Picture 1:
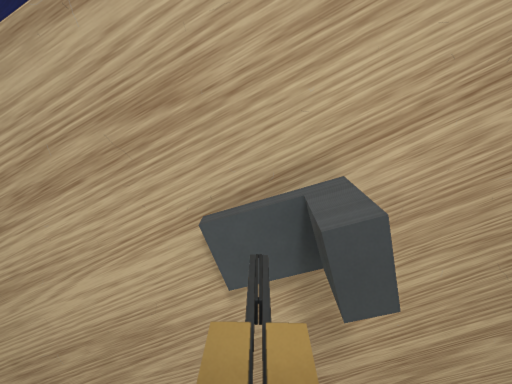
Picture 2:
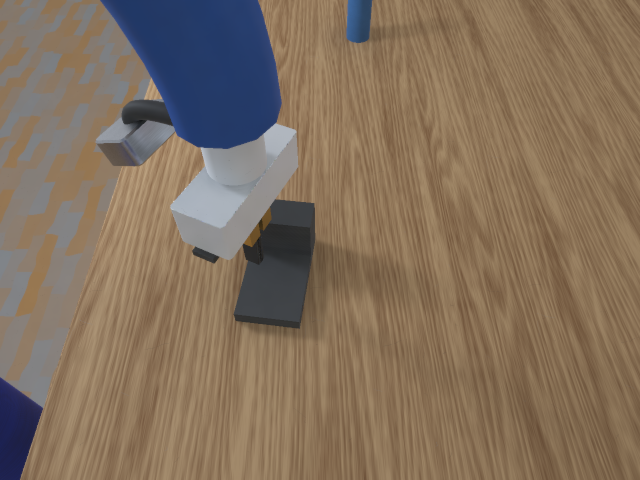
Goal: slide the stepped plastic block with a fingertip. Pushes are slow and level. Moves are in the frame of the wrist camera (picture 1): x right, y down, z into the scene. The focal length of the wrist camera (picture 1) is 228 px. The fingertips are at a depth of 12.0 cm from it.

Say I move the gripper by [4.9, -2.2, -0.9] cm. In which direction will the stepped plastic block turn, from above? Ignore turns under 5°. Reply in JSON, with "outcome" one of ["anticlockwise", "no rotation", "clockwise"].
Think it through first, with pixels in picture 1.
The push goes from [258, 264] to [360, 225].
In picture 1, it goes mostly right.
The center of mass is at [311, 242]. Projected to the push's height, it's at [322, 271].
The push's line passes above the center of mass.
Pushing right, above the center of mass, turns it clockwise.
Answer: {"outcome": "clockwise"}
